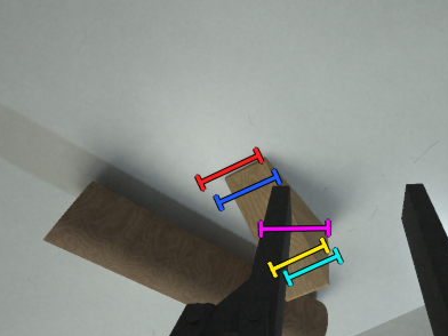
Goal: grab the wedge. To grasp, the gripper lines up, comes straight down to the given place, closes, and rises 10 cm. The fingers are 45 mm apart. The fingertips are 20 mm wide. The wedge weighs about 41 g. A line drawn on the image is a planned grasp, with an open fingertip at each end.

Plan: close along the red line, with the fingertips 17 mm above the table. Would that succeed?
No
